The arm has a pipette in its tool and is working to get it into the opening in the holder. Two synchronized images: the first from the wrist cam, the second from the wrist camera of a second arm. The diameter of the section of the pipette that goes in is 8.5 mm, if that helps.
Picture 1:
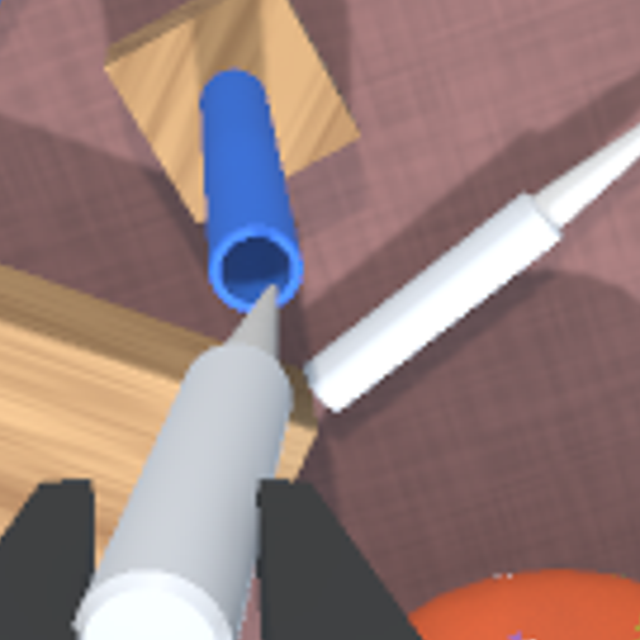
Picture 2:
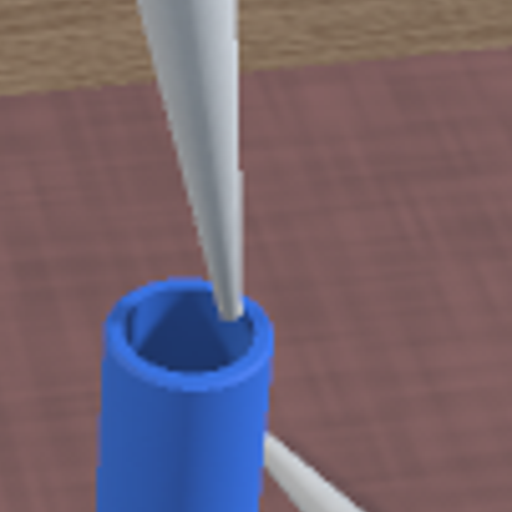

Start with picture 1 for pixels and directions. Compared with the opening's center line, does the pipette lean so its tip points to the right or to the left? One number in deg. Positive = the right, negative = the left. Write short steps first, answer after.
Tip at x=272, y=290
50 mm back along its center line: x=231, y=410
If it were straight, that would be at x=300, y=471
The difference has a component of 58.6 px to the left
At about 9.48 px/mm, that's 58.6 / 9.48 = 6.2 mm
Its back end leans asin(6.2 / 50) = 7° that way, so its tip points to the right
Answer: 7

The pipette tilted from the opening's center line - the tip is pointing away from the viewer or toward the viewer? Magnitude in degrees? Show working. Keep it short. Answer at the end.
Tip at x=272, y=290
50 mm back along its center line: x=231, y=410
If it were straight, that would be at x=300, y=471
The difference has a component of 65.0 px toward the viewer
At about 8.42 px/mm, that's 65.0 / 8.42 = 7.7 mm
Its back end leans asin(7.7 / 50) = 9° that way, so its tip points away from the viewer
Answer: away, 9°

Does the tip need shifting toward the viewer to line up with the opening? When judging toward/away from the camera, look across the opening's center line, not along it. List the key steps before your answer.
Picture 1: tip at x=272, y=290, opening at x=256, y=270
Picture 2: tip at x=230, y=312, opening at x=189, y=330
Let g be the gap along the axis, d the offset away from picture 1's camera, and s the offset to the right in picture 1
s ≈ 1.8 mm
In picture 1 it looks 3.0 mm out along the axis: 0.37 g + 0.93 d - 0.01 s = 3.0
In picture 2 it looks 1.6 mm out along the axis: 0.75 g + 0.04 d + 0.66 s = 1.6
Solving: g = 0.4 mm, d = 3.1 mm
Answer: yes
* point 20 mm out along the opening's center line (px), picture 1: x=264, y=330
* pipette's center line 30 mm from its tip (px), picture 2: x=190, y=25
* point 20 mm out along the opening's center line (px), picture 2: x=203, y=120
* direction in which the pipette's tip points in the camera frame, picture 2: [0.13, 0.64, 0.76]
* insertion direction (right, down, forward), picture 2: [-0.03, 0.73, 0.68]
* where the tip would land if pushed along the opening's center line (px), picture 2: x=230, y=315
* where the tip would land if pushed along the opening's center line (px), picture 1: x=272, y=289

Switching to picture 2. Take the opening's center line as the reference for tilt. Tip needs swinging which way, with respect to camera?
Toward the camera.
